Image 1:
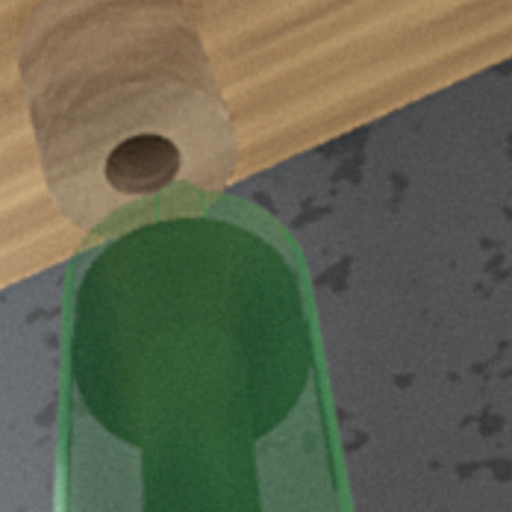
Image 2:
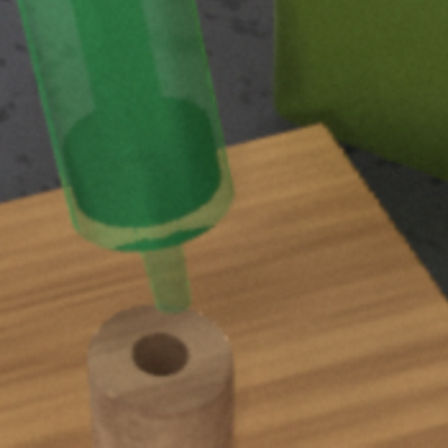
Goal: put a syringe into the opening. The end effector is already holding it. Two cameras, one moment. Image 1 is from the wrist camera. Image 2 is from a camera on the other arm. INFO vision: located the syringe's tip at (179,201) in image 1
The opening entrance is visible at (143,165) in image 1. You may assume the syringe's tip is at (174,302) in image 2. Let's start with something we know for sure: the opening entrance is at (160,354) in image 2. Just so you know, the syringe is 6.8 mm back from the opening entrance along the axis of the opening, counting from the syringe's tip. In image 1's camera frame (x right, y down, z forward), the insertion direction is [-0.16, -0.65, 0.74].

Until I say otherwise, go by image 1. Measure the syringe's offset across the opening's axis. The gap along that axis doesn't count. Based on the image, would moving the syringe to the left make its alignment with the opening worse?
No
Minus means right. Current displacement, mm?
-1.9 mm
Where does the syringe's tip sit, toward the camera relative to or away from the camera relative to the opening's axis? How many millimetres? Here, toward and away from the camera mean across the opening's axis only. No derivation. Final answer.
0.9 mm toward
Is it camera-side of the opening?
Yes.
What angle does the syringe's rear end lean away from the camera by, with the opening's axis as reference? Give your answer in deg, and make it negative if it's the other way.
-10.6
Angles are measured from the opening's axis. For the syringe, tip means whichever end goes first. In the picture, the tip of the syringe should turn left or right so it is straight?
left
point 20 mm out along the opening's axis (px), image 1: (194,330)
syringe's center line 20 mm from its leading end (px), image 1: (190,350)
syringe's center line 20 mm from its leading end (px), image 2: (139,149)
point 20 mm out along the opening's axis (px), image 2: (156,221)
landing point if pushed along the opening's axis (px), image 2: (175,346)
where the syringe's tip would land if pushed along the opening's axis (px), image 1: (162,150)
